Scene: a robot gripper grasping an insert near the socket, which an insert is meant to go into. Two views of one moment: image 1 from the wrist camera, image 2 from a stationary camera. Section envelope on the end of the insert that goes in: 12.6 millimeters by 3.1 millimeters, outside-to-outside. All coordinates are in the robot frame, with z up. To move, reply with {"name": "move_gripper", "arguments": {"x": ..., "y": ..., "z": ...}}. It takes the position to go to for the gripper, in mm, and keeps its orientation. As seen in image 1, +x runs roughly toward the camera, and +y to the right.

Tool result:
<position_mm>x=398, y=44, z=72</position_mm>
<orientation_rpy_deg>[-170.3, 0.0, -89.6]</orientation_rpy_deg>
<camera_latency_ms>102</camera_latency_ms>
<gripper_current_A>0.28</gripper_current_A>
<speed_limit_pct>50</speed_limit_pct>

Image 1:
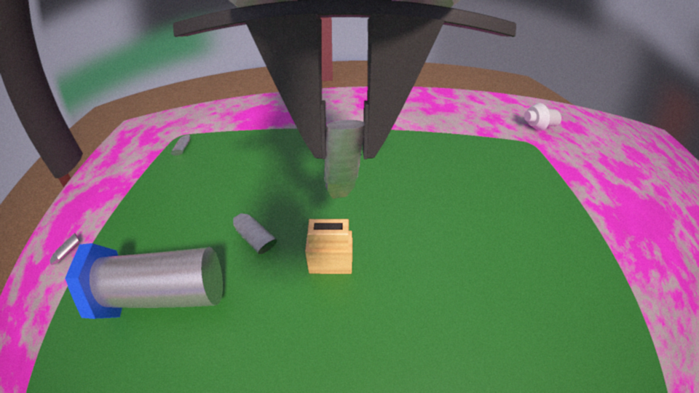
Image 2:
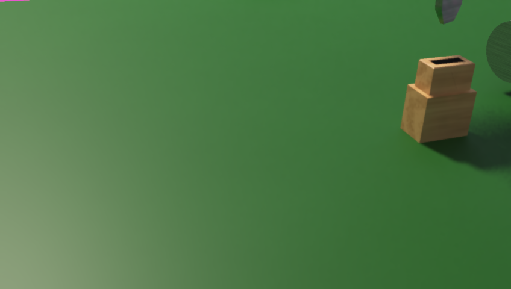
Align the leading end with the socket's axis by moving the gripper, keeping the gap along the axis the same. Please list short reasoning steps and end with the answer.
Now at x=398, y=44, z=72
Move by x=3, y=-6, z=0
x: 398 + 3 = 401
y: 44 - 6 = 38
z: 72 + 0 = 72
Answer: {"name": "move_gripper", "arguments": {"x": 401, "y": 38, "z": 72}}

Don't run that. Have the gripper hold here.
{"name": "move_gripper", "arguments": {"x": 398, "y": 44, "z": 72}}

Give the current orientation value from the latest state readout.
[-170.3, 0.0, -89.6]
